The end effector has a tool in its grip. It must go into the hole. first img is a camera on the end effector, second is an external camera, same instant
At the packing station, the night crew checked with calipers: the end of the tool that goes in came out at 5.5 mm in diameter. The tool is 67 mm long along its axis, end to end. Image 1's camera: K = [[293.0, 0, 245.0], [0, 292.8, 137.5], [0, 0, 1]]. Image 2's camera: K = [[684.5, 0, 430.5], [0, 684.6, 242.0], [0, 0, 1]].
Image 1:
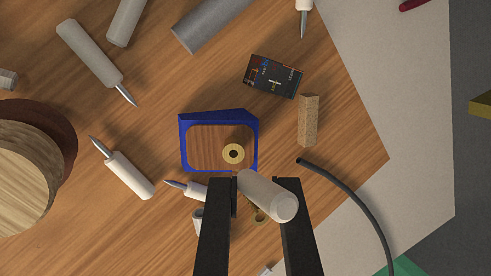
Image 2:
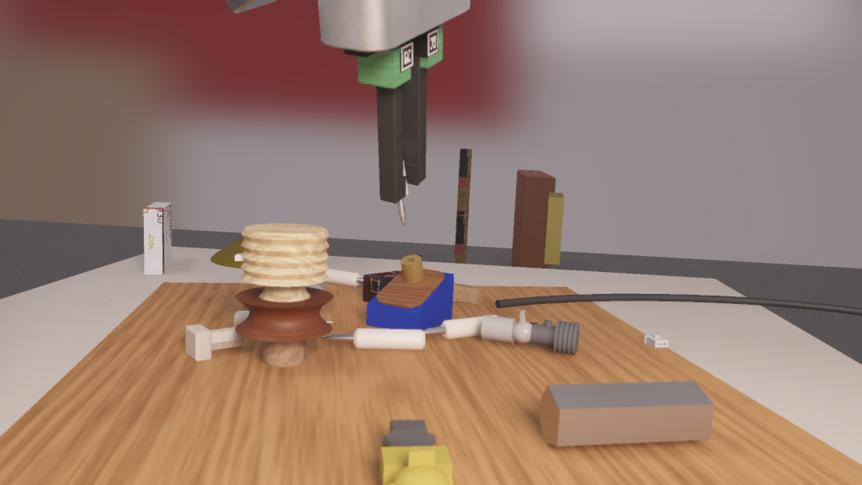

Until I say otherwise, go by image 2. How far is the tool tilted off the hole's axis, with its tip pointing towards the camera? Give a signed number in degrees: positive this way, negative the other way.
+25

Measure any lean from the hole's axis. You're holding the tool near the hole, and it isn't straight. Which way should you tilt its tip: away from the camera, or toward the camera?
away

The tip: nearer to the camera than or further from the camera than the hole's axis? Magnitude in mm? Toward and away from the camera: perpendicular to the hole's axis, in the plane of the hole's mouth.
1 mm further
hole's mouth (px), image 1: [233, 153]
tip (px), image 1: [232, 170]
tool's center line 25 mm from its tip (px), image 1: [247, 181]
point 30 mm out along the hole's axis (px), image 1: [232, 174]
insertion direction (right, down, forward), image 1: [-0.01, -0.37, 0.93]
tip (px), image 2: [404, 226]
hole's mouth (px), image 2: [411, 259]
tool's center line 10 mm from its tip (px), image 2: [402, 212]
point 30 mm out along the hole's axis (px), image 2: [405, 224]
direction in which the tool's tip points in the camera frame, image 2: [0.15, 0.99, 0.03]
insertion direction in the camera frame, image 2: [0.12, 0.89, 0.45]
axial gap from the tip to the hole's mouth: 28 mm
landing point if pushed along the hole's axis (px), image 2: [409, 259]
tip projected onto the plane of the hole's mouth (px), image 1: [233, 152]
